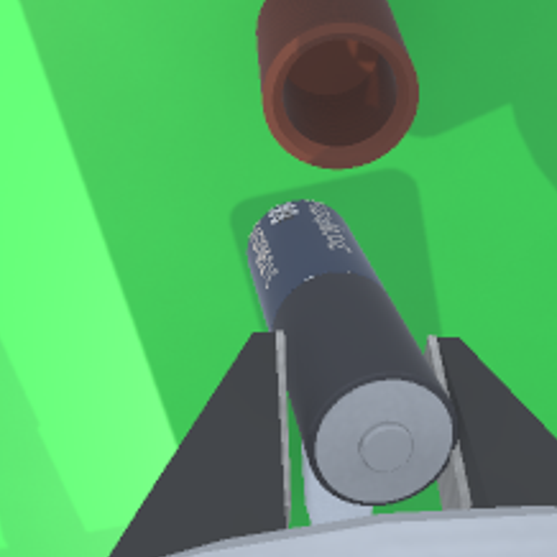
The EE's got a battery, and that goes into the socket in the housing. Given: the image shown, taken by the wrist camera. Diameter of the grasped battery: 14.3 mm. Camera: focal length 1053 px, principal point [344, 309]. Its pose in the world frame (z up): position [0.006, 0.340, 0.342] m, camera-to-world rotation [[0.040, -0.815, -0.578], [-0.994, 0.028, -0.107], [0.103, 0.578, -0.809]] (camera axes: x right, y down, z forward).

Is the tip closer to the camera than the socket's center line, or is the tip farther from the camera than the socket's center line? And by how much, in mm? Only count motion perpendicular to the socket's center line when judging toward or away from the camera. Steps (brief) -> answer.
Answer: Tip at [299, 249], socket at [341, 99]
Gap along the axis ≈ 12.4 mm
Pushed straight in, it lands at [293, 203]
Its miss has a component of 94.7 px farther from the camera
Scale that way ≈ 6.45 px/mm
Offset = 94.7 / 6.45 = 14.7 mm
=> Farther, 14.7 mm
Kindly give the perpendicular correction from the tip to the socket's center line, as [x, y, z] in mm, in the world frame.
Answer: [16.1, -6.2, 0.0]
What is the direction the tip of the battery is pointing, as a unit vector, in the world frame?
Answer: [-0.20, 0.09, -0.98]
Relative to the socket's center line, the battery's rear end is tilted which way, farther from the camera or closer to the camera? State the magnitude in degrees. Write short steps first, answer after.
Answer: Tip at [299, 249]
50 mm back along its center line: [384, 443]
If it were straight, that would be at [335, 529]
The difference has a component of 67.1 px closer to the camera
At about 7.6 px/mm, that's 67.1 / 7.6 = 8.8 mm
Its rear end leans asin(8.8 / 50) = 10° that way, so its tip points farther from the camera
=> Closer, 10°
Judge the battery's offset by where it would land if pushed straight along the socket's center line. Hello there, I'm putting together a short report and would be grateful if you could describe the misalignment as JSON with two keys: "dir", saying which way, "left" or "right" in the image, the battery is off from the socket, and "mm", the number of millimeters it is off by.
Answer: {"dir": "left", "mm": 9.0}
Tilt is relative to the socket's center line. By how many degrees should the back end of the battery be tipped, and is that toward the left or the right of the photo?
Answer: 7°, toward the left.
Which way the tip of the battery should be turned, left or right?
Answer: It should be turned to the right.
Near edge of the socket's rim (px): [332, 44]
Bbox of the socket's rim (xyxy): [283, 43, 398, 151]
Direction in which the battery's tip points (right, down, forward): [-0.19, -0.40, 0.89]
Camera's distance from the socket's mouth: 14.5 cm
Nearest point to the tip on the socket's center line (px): [351, 140]
